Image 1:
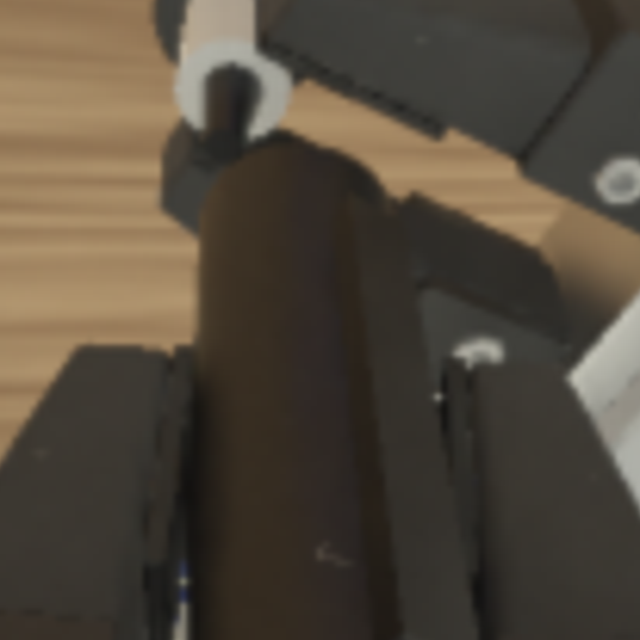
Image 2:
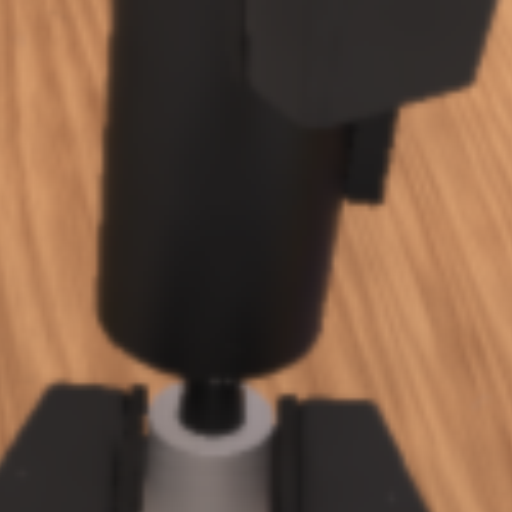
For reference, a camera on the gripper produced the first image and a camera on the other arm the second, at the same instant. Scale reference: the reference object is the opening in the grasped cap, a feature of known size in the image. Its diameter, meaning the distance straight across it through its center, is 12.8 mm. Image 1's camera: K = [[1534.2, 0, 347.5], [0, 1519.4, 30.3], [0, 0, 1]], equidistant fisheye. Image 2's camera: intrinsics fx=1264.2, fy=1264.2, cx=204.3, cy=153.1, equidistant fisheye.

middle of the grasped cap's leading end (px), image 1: (297,225)
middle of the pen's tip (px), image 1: (223,145)
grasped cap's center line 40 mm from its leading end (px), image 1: (319,575)
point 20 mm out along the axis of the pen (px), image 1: (200,282)
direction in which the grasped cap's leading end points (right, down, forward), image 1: [-0.06, -0.41, 0.91]
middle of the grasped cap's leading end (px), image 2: (208,312)
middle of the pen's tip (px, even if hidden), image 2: (217,313)
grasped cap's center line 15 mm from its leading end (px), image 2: (229,121)
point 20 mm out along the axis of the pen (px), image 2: (232,71)
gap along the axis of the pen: 5.2 mm
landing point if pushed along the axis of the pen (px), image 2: (205,372)
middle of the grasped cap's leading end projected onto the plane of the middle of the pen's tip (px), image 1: (299,192)

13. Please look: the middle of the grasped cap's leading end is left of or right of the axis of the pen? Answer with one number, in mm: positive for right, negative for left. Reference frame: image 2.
-0.7

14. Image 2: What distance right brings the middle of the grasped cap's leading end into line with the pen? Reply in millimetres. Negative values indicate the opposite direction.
0.7

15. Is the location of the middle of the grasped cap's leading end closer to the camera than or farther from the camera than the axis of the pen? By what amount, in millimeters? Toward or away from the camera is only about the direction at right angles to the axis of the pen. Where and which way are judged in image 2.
closer, 7.7 mm

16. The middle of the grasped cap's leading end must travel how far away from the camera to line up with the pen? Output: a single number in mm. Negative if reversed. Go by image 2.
7.7
